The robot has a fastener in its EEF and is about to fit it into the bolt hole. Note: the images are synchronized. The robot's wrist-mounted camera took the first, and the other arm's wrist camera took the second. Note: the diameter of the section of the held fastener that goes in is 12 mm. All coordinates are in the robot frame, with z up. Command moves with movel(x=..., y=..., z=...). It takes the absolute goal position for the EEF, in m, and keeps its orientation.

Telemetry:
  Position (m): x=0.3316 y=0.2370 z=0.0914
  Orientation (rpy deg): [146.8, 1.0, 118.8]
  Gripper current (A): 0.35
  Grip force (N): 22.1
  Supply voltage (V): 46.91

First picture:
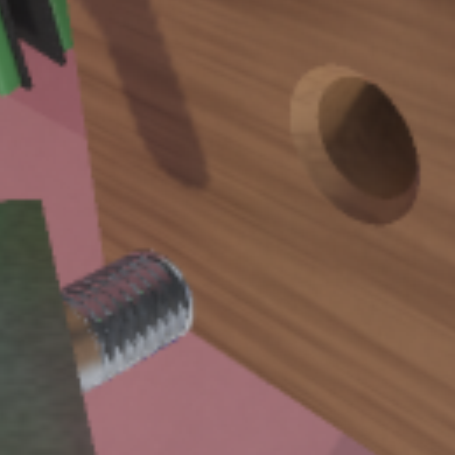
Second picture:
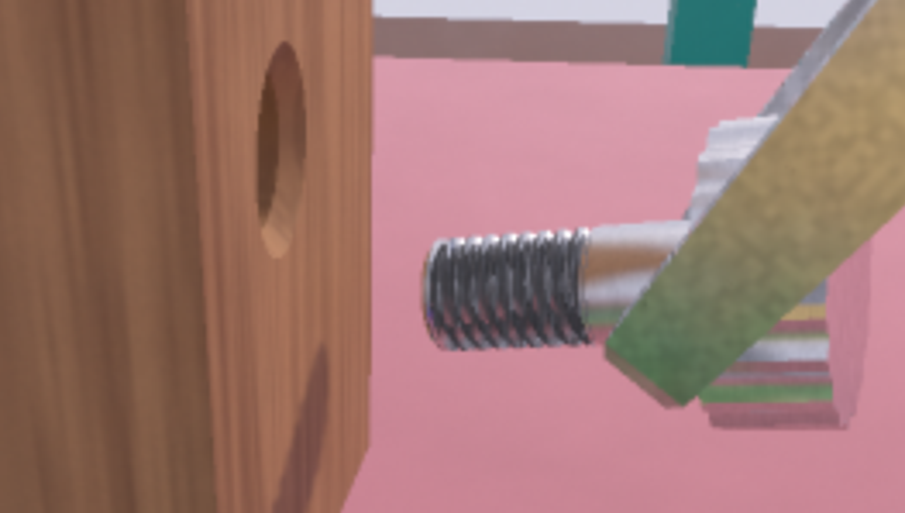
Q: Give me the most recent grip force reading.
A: 22.1 N

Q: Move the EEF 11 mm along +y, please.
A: movel(x=0.3316, y=0.2480, z=0.0914)
